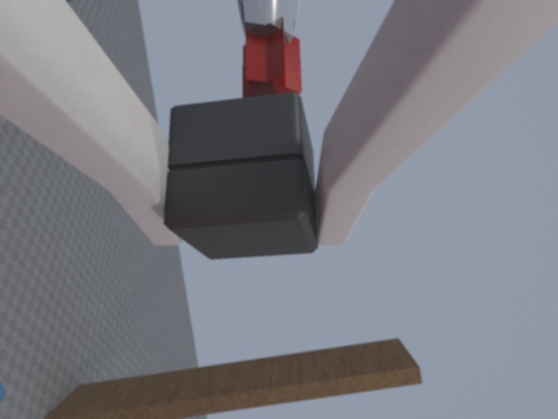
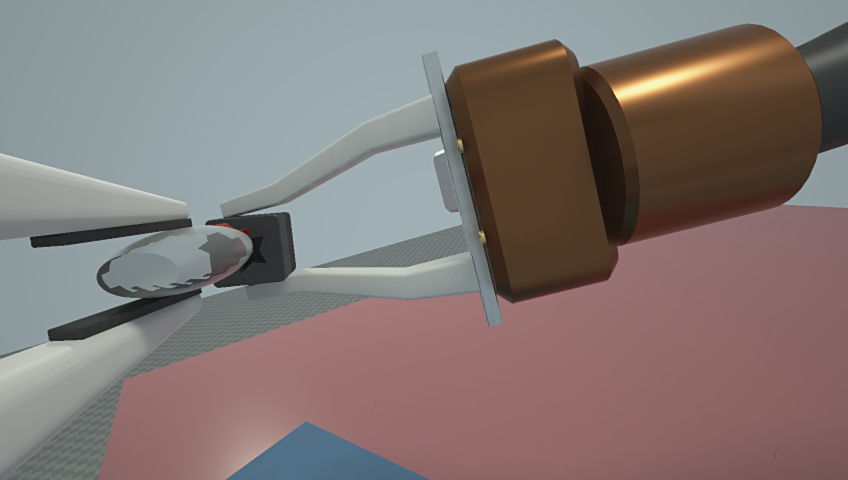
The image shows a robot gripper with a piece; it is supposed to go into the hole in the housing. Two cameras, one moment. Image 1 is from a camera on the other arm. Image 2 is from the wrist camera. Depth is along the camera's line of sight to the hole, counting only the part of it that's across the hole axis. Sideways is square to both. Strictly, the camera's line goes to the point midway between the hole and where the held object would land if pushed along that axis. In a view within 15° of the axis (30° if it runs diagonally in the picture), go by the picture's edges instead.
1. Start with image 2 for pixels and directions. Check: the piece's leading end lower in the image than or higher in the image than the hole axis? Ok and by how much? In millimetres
higher, 4.6 mm
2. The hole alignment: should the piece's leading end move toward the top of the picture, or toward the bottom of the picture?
down
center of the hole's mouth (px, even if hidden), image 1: (248, 131)
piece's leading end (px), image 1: (270, 91)
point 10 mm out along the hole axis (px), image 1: (248, 90)
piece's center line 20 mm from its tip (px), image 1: (268, 16)
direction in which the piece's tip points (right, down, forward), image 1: [0.02, 0.94, -0.33]
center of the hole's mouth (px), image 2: (245, 251)
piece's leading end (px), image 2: (235, 241)
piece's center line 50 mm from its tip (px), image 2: (167, 264)
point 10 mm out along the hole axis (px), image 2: (237, 255)
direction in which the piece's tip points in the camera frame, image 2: [-0.11, -0.11, 0.99]
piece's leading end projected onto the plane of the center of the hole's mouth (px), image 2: (243, 238)
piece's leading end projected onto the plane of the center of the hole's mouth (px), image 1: (270, 129)
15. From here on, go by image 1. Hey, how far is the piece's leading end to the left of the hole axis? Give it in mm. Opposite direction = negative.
-4.7
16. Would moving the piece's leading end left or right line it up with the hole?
left
